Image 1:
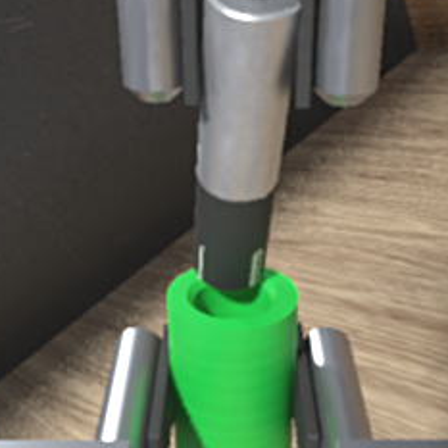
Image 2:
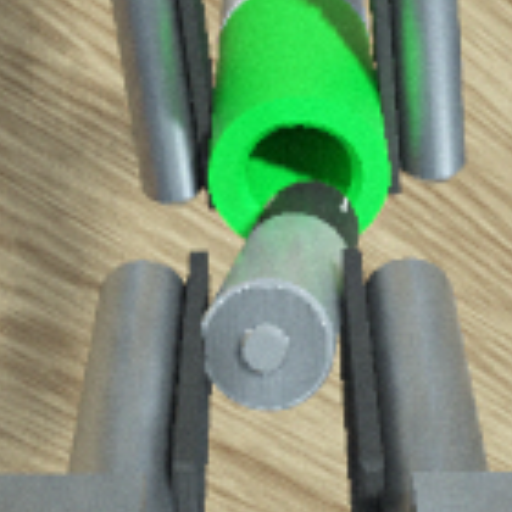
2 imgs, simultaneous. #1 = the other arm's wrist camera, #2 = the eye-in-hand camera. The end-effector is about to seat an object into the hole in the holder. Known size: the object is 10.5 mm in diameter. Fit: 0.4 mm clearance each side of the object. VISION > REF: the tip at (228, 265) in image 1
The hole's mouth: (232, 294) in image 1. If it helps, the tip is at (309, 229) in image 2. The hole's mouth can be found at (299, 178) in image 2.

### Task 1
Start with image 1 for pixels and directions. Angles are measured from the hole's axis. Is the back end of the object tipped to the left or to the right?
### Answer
right
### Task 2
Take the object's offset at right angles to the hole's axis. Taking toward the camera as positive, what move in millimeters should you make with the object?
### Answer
5 mm
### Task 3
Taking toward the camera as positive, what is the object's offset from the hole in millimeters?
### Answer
-5 mm
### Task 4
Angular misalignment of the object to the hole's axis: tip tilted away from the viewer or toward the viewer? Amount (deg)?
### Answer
away, 19 degrees
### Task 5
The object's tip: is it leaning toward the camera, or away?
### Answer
away
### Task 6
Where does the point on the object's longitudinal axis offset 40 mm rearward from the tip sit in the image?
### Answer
(251, 23)
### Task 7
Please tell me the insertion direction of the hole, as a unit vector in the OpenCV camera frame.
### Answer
[0.01, 0.87, 0.48]
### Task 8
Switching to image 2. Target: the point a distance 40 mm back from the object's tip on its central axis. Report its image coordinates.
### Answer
(271, 332)
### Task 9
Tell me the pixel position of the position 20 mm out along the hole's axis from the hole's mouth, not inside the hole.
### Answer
(303, 281)
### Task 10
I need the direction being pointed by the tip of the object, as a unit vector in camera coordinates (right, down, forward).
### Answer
[0.13, -0.15, 0.98]
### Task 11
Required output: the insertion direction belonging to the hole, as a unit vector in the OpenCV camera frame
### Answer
[0.03, -0.46, 0.89]
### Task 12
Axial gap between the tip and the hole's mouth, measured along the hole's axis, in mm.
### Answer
2 mm
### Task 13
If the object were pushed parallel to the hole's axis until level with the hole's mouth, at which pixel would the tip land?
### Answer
(309, 221)
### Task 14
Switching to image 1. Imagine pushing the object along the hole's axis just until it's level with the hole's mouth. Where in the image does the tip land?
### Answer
(228, 275)
